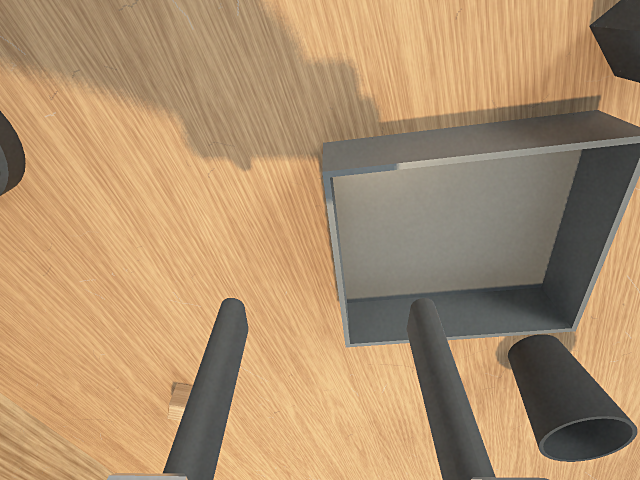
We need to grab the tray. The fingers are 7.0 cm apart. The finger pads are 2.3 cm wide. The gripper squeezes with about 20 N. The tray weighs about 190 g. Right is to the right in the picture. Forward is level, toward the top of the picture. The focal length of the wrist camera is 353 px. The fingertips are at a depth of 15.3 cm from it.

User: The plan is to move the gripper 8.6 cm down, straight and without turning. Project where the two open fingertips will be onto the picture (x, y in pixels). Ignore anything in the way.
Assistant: (271, 216) and (382, 216)

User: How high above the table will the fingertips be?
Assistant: 4.9 cm

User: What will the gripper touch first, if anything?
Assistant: Nothing

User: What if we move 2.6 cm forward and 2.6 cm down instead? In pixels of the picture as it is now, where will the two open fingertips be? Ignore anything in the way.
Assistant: (250, 234) and (405, 234)

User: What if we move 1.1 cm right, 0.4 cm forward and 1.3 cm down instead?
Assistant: (274, 290) and (428, 291)

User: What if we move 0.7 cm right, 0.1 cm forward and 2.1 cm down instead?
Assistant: (268, 283) and (415, 283)

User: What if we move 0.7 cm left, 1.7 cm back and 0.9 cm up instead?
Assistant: (231, 358) and (390, 358)

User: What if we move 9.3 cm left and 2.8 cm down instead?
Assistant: (73, 273) and (211, 273)

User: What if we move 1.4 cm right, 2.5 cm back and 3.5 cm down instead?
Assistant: (288, 302) and (415, 302)

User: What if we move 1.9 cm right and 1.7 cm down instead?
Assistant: (292, 291) and (441, 291)

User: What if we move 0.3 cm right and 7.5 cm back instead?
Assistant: (267, 413) and (393, 414)
